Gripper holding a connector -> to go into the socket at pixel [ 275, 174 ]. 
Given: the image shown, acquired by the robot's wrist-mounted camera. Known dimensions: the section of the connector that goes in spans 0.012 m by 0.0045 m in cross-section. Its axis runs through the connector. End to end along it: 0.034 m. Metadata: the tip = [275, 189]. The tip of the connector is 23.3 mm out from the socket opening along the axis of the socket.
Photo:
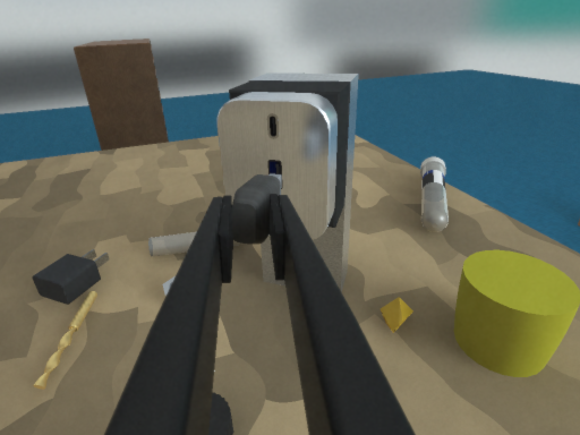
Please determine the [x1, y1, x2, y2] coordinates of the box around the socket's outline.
[269, 161, 281, 188]

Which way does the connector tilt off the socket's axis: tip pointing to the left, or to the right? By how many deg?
Left, 4 degrees

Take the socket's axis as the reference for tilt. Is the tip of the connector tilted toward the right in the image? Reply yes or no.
no

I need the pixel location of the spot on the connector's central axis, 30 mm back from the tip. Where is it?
[248, 218]

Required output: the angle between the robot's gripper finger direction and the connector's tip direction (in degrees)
21 degrees

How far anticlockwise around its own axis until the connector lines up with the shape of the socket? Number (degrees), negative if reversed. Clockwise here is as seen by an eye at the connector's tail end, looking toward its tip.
2

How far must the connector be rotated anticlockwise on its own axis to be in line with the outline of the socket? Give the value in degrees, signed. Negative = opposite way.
2

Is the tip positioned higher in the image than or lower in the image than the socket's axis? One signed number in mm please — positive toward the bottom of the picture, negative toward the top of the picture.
-5

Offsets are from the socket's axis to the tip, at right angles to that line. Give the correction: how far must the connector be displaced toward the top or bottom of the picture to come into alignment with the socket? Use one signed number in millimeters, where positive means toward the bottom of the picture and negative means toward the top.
+5 mm

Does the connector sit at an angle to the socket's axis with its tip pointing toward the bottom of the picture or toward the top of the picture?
Down

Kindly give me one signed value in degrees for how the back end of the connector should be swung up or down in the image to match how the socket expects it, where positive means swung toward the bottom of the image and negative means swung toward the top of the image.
+8°

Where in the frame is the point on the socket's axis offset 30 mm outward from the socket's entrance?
[248, 205]

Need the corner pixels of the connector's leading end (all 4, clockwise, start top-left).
[270, 173], [281, 174], [280, 205], [269, 203]

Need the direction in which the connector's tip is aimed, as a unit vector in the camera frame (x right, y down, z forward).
[0.26, -0.32, 0.91]

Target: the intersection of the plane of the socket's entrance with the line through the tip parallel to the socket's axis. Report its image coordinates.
[293, 167]

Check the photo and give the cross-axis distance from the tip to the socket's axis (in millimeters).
10 mm
